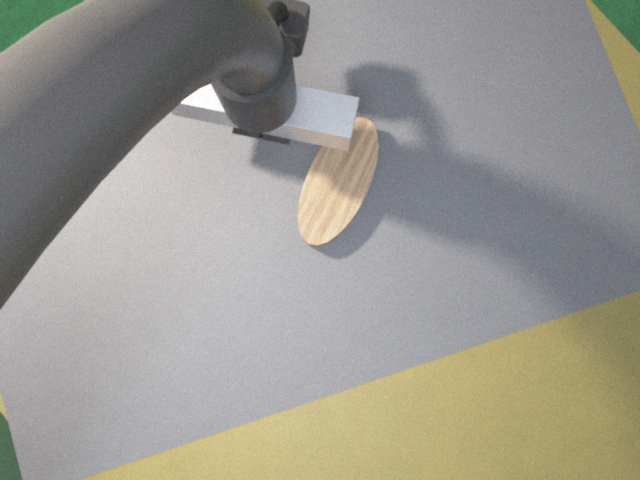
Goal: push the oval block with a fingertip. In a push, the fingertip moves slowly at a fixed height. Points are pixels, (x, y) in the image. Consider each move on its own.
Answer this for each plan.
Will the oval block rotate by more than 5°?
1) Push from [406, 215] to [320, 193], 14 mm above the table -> Yes
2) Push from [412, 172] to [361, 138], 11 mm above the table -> Yes
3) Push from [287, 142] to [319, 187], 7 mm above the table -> Yes
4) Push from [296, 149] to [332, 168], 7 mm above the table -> Yes
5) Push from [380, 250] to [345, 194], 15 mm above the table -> No
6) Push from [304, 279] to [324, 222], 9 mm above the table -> No
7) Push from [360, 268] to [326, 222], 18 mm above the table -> Yes
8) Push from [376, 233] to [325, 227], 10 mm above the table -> Yes
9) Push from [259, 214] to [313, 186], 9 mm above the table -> No
